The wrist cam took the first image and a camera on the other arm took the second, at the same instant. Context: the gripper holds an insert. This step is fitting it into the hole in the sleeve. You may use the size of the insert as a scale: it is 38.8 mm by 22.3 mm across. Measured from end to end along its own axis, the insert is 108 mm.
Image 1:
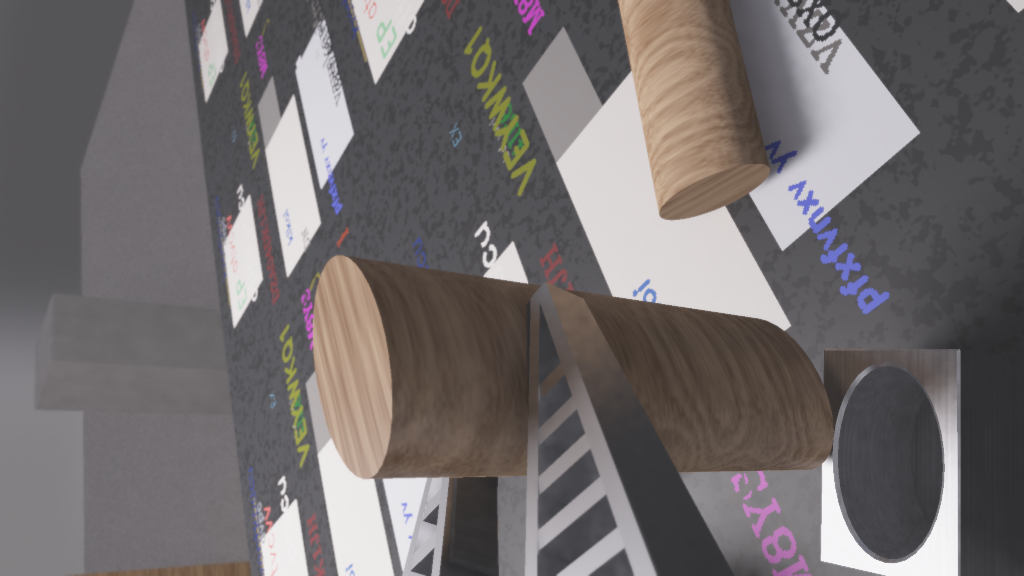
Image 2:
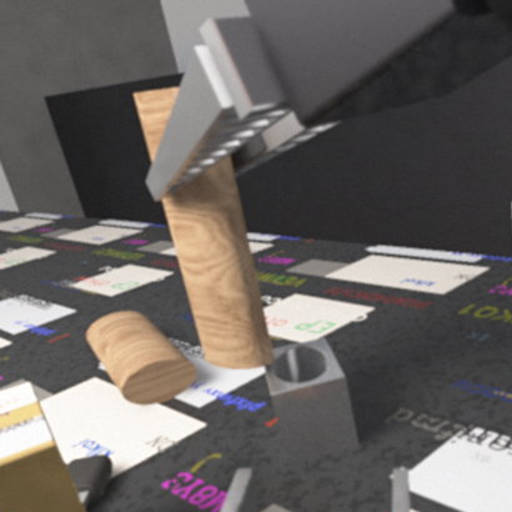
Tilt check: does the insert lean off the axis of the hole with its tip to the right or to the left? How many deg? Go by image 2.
left, 1.0 degrees
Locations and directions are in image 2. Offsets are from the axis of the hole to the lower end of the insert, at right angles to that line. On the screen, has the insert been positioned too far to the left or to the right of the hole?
It has been positioned too far to the left.
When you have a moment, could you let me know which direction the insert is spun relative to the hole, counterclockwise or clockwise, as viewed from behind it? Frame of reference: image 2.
Counterclockwise
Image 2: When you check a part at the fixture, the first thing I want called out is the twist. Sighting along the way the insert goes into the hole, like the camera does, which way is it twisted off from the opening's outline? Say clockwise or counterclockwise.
counterclockwise
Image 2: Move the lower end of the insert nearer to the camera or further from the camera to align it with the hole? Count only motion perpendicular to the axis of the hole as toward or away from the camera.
nearer
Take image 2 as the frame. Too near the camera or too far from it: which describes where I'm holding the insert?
Too far from it.
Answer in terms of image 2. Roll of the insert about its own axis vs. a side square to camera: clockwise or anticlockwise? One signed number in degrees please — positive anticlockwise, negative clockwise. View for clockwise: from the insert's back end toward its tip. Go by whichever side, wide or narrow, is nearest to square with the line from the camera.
34.5
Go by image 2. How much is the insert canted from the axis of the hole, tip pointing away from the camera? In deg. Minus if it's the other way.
-0.2
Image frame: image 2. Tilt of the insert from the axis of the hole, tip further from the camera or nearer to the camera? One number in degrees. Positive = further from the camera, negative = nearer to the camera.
-0.2
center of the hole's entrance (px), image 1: [885, 461]
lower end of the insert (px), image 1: [777, 390]
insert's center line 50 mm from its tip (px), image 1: [621, 379]
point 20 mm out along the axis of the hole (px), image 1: [829, 461]
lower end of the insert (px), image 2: [239, 356]
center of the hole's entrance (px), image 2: [300, 362]
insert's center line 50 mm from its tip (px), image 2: [211, 244]
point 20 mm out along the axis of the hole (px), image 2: [290, 319]
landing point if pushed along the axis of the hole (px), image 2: [241, 364]
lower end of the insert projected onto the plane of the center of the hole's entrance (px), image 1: [787, 391]
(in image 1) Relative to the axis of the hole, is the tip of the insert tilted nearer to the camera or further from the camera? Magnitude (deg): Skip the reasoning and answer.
further, 1.0 degrees
